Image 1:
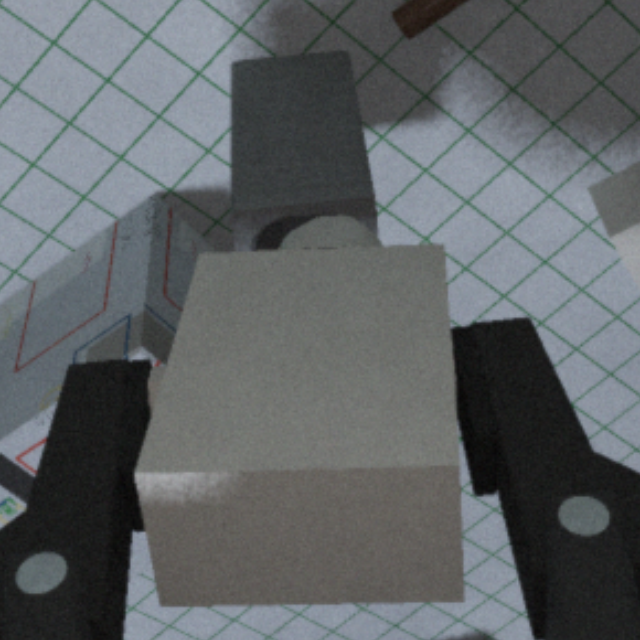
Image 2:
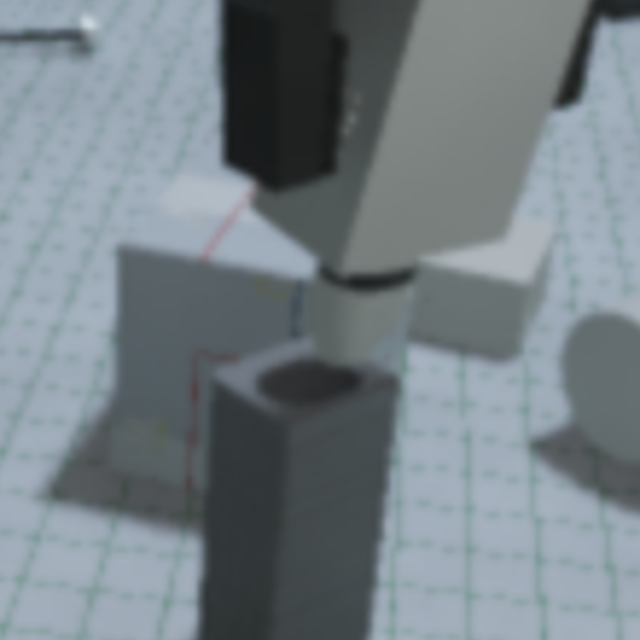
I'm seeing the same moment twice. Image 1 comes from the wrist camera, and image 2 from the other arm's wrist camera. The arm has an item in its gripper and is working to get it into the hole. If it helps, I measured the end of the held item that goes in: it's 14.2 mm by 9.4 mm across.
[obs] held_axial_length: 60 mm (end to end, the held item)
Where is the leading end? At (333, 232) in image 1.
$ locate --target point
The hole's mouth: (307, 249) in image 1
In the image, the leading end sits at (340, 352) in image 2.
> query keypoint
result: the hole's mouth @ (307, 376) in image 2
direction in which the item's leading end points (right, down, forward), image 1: [0.05, -0.46, 0.89]

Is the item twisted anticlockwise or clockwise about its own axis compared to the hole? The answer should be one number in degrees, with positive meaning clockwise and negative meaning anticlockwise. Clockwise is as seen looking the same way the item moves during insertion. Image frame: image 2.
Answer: 0

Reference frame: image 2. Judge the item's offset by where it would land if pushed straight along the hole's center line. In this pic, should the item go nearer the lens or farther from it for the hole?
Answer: Farther

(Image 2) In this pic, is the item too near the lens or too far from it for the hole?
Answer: Too near
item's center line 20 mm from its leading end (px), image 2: (381, 218)
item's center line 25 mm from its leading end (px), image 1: (323, 333)
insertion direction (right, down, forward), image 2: [-0.04, 0.90, 0.43]
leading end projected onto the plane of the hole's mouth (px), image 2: (334, 416)
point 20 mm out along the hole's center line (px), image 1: (315, 336)
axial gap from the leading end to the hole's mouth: 9.7 mm
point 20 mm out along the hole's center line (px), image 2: (319, 246)

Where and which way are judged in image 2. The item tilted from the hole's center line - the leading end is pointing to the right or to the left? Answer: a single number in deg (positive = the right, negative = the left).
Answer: -10

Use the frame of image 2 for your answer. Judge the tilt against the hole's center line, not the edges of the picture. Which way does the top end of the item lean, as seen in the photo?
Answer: Right

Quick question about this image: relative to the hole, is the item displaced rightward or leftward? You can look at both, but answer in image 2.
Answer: It's displaced rightward.

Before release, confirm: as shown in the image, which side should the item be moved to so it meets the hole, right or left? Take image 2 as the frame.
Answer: Left
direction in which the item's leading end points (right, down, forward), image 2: [-0.20, 0.87, 0.45]
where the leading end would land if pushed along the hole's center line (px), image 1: (328, 193)
